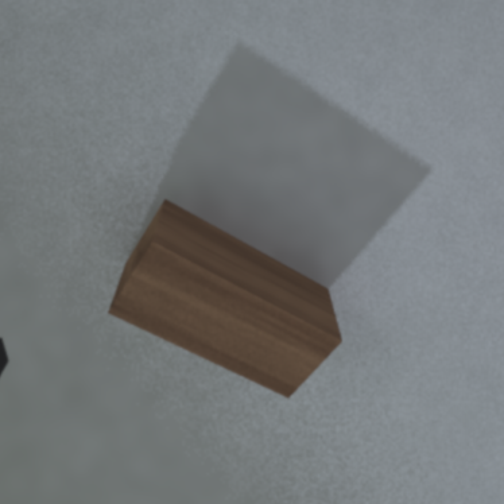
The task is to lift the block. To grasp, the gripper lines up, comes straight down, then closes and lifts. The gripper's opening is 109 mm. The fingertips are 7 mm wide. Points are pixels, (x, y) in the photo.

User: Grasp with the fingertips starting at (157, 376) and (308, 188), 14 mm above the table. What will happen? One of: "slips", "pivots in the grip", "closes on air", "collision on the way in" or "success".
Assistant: success
